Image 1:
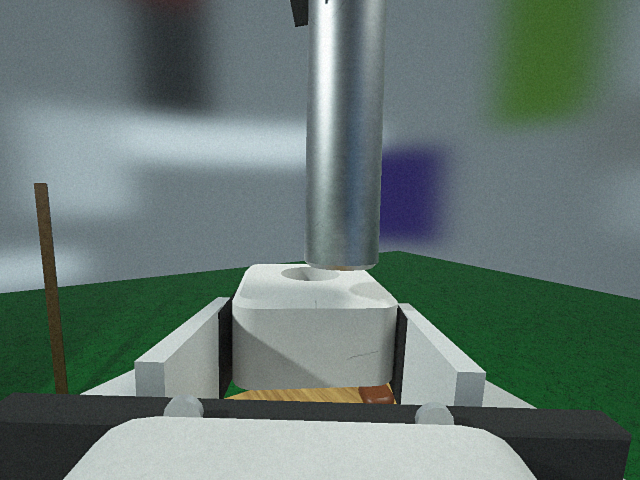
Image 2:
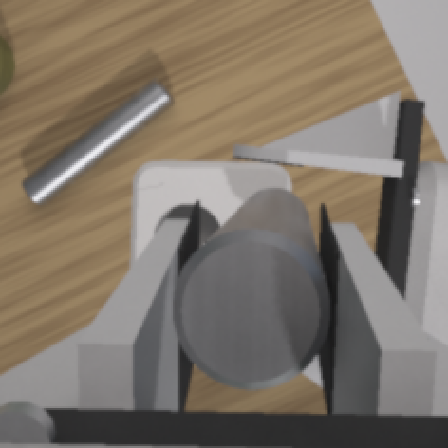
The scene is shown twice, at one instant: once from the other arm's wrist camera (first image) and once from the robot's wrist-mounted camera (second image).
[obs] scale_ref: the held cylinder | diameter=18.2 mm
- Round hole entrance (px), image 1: (310, 273)
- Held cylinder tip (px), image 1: (340, 265)
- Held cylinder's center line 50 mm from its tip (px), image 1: (346, 56)
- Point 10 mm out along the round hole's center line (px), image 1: (311, 242)
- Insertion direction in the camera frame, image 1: [-0.04, 0.99, 0.14]
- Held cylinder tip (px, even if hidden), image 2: (274, 222)
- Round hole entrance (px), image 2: (187, 238)
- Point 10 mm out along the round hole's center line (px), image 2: (183, 243)
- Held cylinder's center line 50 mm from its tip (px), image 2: (265, 253)
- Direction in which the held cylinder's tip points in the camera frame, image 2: [0.05, 0.07, 1.00]
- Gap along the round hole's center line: 8 mm
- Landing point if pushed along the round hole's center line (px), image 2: (273, 219)
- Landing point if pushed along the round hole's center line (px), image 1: (339, 295)
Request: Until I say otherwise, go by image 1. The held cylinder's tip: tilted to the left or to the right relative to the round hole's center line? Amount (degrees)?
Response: Right, 1 deg
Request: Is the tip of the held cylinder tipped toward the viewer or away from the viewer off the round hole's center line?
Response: Toward
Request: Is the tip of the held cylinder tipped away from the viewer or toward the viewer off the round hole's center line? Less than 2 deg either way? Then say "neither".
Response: Toward
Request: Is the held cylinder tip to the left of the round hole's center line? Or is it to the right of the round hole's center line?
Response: Right
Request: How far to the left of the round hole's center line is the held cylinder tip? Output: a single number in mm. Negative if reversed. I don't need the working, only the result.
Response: -8
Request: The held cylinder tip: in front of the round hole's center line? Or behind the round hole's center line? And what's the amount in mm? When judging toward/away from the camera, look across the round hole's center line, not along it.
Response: In front, 22 mm
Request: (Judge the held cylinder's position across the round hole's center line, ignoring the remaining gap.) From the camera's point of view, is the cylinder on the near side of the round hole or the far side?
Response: The near side.
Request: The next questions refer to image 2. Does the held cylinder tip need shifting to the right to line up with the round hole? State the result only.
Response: No
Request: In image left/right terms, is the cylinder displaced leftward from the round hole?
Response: No
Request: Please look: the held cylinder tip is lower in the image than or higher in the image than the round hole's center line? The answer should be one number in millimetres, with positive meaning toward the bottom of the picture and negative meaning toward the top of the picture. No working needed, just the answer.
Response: -5
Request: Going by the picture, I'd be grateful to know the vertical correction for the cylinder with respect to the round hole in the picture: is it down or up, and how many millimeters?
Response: Down, 5 mm
